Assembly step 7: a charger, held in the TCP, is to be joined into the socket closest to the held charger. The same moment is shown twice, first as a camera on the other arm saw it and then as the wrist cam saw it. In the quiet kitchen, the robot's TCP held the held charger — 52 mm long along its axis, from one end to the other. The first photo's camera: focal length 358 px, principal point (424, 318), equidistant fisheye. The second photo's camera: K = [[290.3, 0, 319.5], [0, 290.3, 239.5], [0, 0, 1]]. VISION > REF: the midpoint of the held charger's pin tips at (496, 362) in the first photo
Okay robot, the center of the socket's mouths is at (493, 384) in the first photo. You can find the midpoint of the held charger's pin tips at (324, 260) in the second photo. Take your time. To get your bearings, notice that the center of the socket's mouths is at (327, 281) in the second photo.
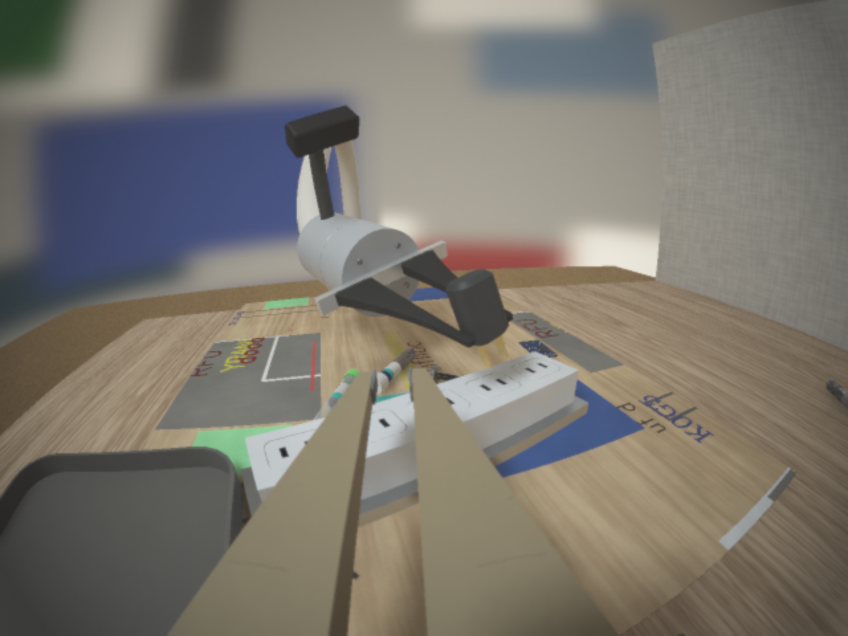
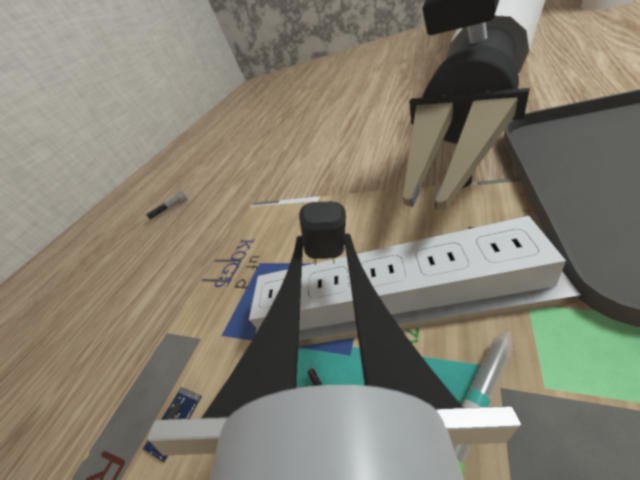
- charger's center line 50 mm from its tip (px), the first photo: (468, 280)
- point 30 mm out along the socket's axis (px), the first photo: (496, 338)
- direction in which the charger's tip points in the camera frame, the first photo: [0.35, 0.90, 0.26]
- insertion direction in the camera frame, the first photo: [0.01, 0.95, 0.30]
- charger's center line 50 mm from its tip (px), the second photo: (322, 214)
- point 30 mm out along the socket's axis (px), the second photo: (314, 254)
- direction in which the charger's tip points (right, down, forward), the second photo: [0.04, 0.58, 0.82]
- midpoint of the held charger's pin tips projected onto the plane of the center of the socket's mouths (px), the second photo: (332, 276)
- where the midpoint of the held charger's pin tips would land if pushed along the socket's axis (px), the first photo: (494, 389)

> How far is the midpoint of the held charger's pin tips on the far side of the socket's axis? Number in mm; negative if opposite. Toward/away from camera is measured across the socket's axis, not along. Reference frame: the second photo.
3.2

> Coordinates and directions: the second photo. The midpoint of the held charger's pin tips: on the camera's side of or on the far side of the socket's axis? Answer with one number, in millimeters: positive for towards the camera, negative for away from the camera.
-3.2

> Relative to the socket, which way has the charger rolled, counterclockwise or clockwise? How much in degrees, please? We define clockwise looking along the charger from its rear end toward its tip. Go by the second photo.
0°

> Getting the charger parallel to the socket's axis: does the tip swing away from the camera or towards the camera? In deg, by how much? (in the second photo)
towards, 17°

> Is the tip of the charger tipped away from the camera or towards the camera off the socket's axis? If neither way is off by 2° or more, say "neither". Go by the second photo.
away

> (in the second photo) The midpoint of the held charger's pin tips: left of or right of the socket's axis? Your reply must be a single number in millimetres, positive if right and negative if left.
4.6

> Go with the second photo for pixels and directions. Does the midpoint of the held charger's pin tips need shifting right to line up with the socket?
no

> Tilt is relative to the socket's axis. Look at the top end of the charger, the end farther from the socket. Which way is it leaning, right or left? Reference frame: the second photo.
Right
